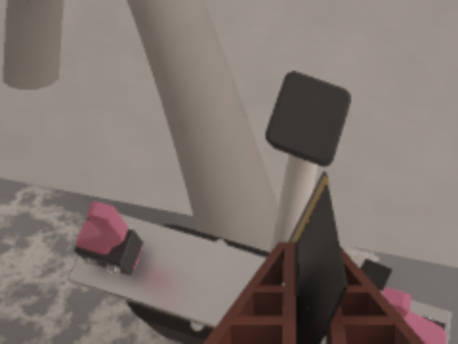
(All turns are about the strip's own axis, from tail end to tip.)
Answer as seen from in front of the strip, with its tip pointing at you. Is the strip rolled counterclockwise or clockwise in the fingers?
counterclockwise
